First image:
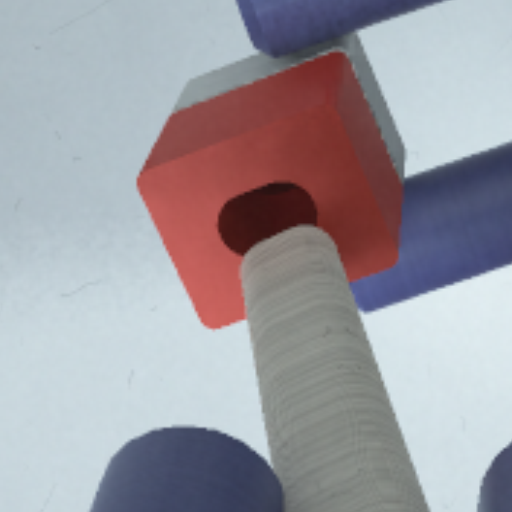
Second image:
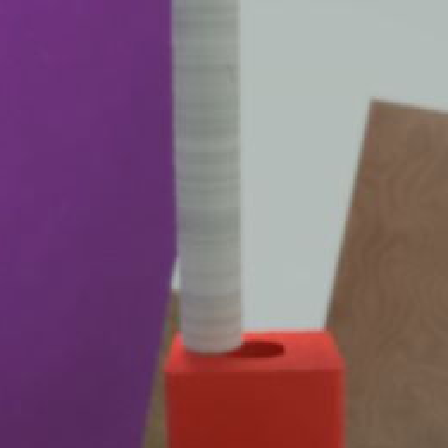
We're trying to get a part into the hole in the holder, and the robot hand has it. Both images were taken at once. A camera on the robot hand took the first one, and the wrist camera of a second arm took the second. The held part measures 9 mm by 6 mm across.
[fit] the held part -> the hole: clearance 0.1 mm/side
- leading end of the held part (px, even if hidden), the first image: (288, 262)
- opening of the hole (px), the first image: (267, 220)
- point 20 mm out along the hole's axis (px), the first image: (241, 313)
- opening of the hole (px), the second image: (253, 349)
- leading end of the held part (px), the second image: (212, 340)
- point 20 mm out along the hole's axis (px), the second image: (249, 147)
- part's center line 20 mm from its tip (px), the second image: (207, 140)
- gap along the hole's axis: 1.0 mm
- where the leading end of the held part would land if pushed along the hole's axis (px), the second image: (212, 351)
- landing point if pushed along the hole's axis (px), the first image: (289, 257)
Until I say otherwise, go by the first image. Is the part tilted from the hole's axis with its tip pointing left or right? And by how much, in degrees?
left, 8°
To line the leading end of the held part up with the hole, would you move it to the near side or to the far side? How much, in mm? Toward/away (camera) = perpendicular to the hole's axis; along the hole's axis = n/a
near side, 3.0 mm
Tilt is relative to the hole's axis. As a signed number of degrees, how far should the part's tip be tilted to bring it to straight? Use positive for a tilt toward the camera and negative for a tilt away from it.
+7°
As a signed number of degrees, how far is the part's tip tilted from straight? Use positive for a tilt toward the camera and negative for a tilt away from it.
-7°
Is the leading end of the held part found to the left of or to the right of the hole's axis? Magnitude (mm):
right, 2.7 mm
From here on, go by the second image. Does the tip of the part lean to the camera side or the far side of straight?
It leans to the far side, by 11°.
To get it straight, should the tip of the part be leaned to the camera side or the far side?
Lean it 11° to the camera side.
